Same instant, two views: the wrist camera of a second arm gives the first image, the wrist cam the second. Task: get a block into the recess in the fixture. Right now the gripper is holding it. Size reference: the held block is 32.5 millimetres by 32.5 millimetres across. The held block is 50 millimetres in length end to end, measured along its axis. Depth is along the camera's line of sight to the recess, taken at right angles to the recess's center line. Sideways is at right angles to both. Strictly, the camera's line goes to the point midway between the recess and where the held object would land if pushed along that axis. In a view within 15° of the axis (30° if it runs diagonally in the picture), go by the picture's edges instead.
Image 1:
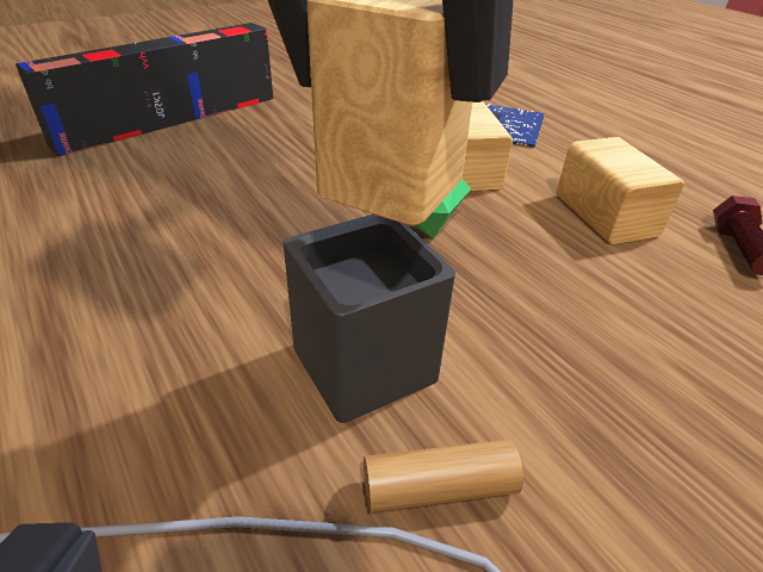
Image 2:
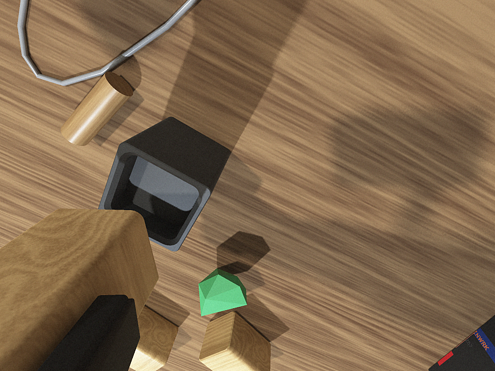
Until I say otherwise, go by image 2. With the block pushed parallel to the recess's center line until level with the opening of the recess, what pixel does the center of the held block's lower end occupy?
x=141, y=210
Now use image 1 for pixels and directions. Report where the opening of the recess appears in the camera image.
x=367, y=255
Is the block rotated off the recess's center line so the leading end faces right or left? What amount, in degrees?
0°
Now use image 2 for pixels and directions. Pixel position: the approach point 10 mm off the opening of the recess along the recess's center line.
x=140, y=215
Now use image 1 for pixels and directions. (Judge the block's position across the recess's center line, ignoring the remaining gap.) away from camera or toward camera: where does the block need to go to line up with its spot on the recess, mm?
toward camera, 1 mm
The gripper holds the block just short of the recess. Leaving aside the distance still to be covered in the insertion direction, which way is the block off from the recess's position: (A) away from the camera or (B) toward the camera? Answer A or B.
A
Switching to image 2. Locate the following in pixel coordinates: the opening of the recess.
x=151, y=203
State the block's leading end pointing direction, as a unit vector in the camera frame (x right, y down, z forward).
[0.11, -0.44, 0.89]
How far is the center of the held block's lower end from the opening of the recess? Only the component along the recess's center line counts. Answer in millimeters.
24 mm
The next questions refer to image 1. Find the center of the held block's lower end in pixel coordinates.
x=391, y=186
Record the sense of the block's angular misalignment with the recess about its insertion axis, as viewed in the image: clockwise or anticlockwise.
anticlockwise
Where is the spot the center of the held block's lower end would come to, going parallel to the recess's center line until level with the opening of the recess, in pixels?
x=387, y=254
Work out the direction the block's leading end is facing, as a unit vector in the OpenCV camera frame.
[-0.03, 0.76, 0.64]
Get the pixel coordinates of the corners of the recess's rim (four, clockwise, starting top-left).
x=296, y=242, x=386, y=216, x=441, y=270, x=343, y=303
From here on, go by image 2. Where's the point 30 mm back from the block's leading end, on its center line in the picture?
x=41, y=324
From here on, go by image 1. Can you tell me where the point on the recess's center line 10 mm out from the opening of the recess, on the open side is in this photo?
x=367, y=229
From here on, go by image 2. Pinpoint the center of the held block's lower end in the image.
x=110, y=246
